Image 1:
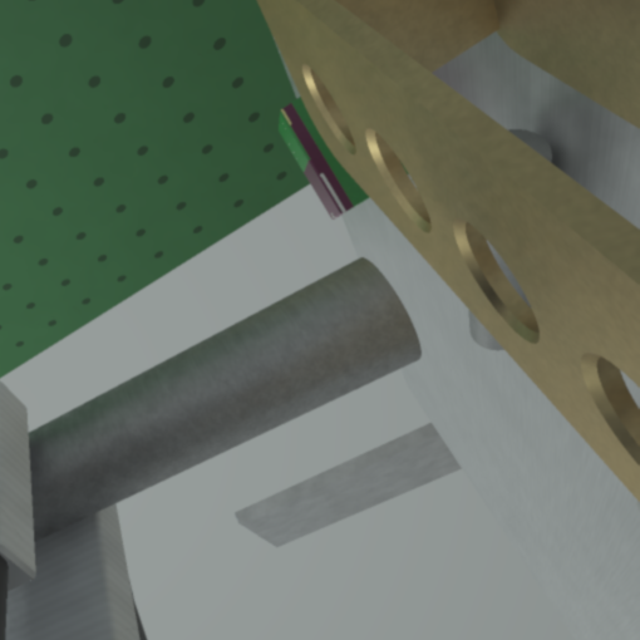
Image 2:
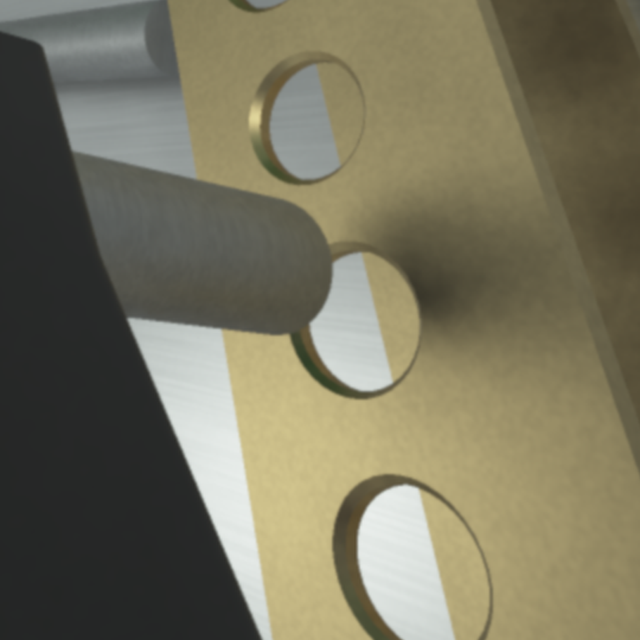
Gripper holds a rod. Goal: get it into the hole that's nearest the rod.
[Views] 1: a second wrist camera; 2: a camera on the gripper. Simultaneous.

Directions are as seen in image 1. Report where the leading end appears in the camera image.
(388, 308)
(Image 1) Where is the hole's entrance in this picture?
(494, 280)
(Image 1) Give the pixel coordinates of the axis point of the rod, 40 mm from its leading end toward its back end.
(97, 454)
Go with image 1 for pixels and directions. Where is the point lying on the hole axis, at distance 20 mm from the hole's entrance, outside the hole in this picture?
(320, 370)
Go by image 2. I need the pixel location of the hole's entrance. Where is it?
(349, 317)
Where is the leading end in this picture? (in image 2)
(269, 265)
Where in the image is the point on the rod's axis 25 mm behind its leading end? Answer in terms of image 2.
(102, 235)
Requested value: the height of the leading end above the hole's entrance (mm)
10.0 mm
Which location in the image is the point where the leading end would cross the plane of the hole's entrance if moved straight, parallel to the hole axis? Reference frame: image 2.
(335, 278)
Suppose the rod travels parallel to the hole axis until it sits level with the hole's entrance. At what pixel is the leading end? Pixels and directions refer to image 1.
(474, 262)
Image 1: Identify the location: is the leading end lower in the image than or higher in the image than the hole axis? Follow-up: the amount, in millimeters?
higher, 2.8 mm
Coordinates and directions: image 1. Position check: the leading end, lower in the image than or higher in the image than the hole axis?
higher
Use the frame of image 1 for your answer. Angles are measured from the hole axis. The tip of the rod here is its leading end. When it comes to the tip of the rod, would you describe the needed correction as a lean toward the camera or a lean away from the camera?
Toward
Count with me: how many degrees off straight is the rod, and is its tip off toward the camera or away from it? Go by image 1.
7 degrees, away from the camera.
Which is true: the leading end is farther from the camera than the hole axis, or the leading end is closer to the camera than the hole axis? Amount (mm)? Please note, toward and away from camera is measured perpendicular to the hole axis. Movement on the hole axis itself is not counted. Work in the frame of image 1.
farther, 3.4 mm
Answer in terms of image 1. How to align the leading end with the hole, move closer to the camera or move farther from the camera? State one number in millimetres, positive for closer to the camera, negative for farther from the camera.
3.4
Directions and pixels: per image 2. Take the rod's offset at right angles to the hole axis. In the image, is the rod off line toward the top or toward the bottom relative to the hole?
Toward the top
